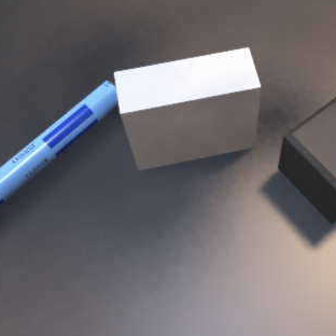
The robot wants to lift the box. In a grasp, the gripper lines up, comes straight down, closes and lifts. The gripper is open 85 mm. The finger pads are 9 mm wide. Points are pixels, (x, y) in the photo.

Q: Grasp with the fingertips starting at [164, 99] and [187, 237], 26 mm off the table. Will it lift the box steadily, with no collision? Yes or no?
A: Yes
